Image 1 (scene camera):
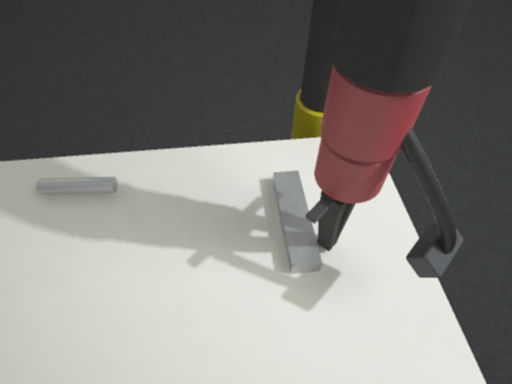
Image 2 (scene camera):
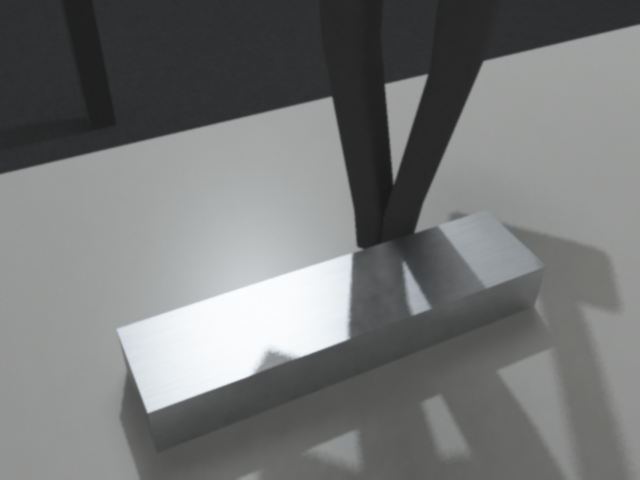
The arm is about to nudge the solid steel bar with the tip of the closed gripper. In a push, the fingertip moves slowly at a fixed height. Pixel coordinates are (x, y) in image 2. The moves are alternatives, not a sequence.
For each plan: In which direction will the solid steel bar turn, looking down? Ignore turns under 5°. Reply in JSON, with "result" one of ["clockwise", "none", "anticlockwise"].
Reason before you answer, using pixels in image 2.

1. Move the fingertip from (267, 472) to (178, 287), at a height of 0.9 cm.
Center of mass: (341, 316)
Looking along the push, its line passes 4.7 cm left of the center of mass.
Pushing on the left turns it clockwise.
Answer: {"result": "clockwise"}

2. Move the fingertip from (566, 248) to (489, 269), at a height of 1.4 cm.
Center of mass: (341, 316)
Looking along the push, its line passes 0.1 cm right of the center of mass.
That leaves almost no lever to turn it.
Answer: {"result": "none"}

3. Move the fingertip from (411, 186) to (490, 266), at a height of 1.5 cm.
Center of mass: (341, 316)
Looking along the push, its line passes 6.0 cm left of the center of mass.
Pushing on the left turns it clockwise.
Answer: {"result": "clockwise"}

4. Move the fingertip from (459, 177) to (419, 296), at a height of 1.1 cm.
Center of mass: (341, 316)
Looking along the push, its line passes 2.4 cm left of the center of mass.
Pushing on the left turns it clockwise.
Answer: {"result": "clockwise"}

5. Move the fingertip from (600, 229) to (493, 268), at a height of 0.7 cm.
Center of mass: (341, 316)
The line of the push goes through the center of mass.
That leaves almost no lever to turn it.
Answer: {"result": "none"}
